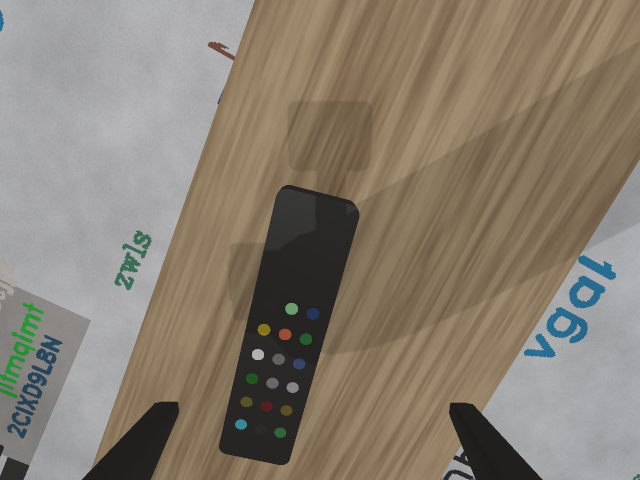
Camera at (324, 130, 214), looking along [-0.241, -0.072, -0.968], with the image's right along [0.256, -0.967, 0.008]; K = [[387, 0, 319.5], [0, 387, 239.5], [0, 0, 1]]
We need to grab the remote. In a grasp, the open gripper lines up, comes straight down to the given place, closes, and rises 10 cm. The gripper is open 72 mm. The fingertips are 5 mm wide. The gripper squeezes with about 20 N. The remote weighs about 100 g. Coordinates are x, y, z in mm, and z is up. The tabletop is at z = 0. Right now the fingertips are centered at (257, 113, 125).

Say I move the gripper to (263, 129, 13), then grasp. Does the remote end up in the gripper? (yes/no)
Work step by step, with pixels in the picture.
Open fingertips: (223, 252) and (356, 253)
Their height above the table: 13 mm
Way in: clear.
The fingers overlap it by 4 mm from their tips.
Width at the pads: 45 mm
Once gripped, the pads press on it about 10° from head-on.
Weight: about 100 g
Center of mass: (284, 332), 51 mm horizontally from the middle of where it's gripped
The pads can hold that.
Answer: yes
